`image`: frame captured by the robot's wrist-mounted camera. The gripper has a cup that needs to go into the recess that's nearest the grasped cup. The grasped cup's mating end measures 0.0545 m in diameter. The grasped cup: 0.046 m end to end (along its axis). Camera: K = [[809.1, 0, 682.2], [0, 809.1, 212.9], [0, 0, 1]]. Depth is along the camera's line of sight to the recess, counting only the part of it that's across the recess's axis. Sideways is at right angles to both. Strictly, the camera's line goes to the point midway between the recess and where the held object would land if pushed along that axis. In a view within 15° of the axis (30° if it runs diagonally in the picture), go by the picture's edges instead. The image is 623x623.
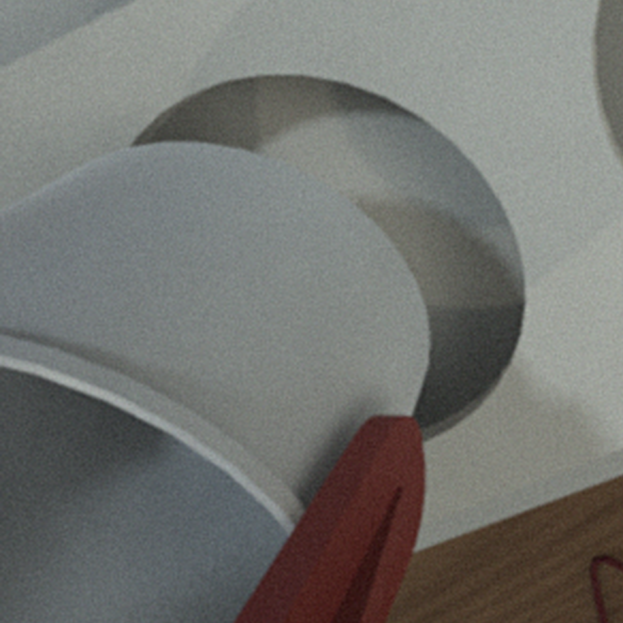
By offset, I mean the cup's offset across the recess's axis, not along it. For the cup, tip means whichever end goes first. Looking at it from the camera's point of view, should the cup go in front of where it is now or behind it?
front

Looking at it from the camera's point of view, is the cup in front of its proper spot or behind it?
behind

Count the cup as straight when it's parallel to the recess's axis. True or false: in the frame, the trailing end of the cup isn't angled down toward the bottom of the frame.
False

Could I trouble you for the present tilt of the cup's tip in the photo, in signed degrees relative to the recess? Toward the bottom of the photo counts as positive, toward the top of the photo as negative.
-6°

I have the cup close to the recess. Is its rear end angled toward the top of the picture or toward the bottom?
Bottom
